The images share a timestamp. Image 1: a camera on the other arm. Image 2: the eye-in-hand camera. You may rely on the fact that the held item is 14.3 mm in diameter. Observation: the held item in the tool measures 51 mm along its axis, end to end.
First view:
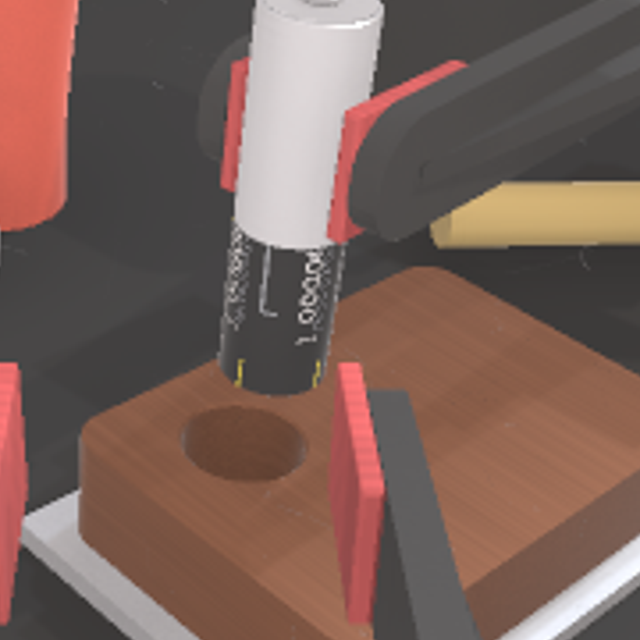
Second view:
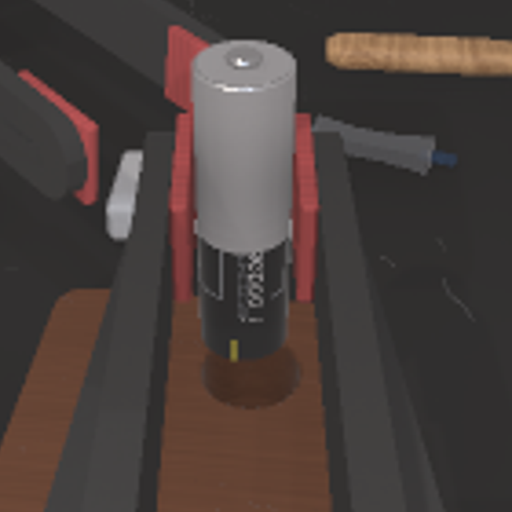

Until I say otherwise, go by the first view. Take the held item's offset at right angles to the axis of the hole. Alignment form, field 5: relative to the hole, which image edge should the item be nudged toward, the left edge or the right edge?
Left edge

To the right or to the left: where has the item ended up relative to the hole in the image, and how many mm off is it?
To the right, 3 mm

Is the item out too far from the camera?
Yes

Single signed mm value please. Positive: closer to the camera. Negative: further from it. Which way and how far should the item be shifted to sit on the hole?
2

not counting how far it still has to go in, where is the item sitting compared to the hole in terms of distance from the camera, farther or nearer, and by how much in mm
farther, 2 mm
